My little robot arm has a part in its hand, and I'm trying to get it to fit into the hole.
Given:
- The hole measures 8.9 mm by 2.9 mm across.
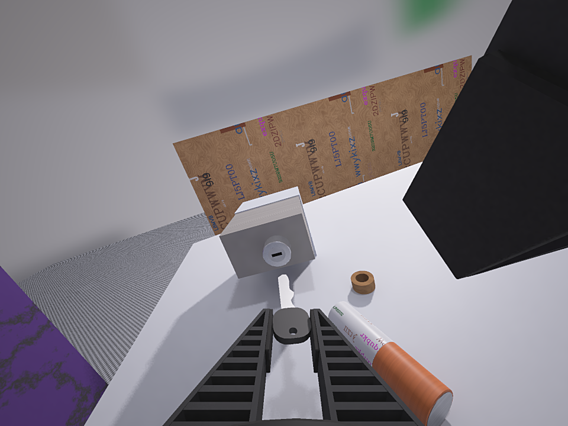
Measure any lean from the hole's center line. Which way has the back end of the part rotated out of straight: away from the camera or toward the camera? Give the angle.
Toward the camera, 3°

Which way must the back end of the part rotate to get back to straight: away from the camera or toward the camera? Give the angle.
Away from the camera, 3°

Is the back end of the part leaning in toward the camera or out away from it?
toward

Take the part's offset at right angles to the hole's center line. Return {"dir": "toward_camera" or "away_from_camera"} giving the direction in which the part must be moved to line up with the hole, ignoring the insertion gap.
{"dir": "away_from_camera"}

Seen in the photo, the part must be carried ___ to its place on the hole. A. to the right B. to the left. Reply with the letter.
B

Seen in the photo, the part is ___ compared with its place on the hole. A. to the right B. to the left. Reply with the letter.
A

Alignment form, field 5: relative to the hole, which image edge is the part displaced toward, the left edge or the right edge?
Right edge

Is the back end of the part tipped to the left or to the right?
right

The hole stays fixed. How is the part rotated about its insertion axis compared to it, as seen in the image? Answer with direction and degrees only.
clockwise 17 degrees
